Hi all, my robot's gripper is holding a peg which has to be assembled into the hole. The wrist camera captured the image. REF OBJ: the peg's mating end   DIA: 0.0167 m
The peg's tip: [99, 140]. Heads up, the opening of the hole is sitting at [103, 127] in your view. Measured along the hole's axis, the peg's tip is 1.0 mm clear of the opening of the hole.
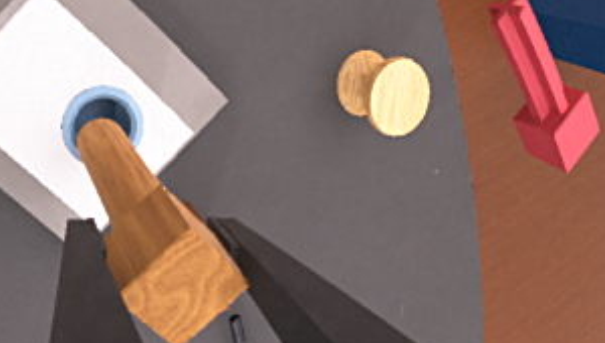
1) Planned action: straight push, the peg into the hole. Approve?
No. Swing the peg's tail end 2° up in the image, pivoting on its tip. Shift the peg 1 mm right and 4 mm up in the image. Then slide it straight in.
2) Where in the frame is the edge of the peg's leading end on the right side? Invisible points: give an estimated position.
[118, 140]
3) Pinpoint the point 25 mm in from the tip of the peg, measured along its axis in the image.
[114, 166]
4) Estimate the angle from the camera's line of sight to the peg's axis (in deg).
21
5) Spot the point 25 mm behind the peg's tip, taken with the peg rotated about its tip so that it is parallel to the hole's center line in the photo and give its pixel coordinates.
[114, 163]
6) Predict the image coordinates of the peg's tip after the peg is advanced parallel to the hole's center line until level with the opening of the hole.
[99, 139]
